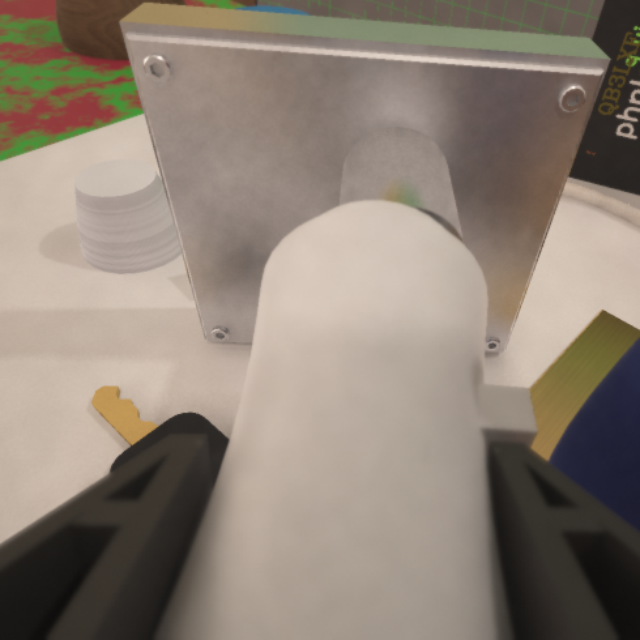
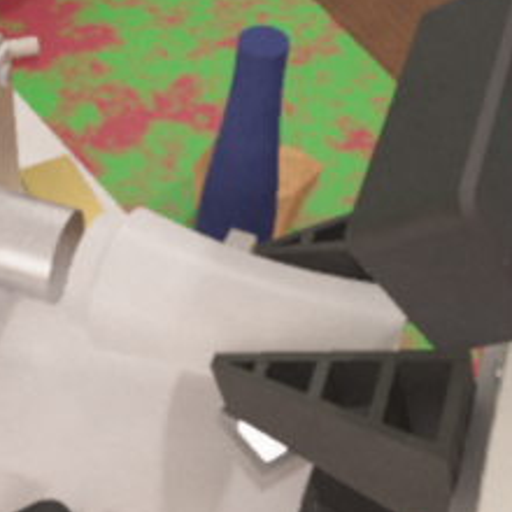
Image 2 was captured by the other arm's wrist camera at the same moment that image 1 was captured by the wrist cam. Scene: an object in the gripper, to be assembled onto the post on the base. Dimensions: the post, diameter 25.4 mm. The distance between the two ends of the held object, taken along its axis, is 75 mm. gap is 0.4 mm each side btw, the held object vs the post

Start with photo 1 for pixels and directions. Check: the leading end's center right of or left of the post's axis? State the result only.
left

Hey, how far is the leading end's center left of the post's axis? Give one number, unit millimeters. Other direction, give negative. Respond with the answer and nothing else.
4.2

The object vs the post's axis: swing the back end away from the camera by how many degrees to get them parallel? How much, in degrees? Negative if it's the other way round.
2

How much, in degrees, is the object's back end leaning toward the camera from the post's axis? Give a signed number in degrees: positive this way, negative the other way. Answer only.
2

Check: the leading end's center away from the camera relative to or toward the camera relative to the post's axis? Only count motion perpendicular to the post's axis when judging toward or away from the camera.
toward

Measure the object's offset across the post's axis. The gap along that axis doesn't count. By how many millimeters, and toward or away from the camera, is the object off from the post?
3.8 mm toward the camera.

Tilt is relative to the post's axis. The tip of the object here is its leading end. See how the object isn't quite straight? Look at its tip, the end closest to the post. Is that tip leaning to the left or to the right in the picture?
Right
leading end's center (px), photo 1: (377, 274)
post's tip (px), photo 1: (399, 262)
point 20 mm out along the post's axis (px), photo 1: (403, 339)
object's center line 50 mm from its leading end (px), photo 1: (346, 578)
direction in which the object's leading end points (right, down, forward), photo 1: [0.04, -0.67, 0.74]
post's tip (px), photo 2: (66, 257)
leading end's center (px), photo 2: (89, 269)
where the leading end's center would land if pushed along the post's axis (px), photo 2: (59, 260)
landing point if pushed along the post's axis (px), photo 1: (377, 247)
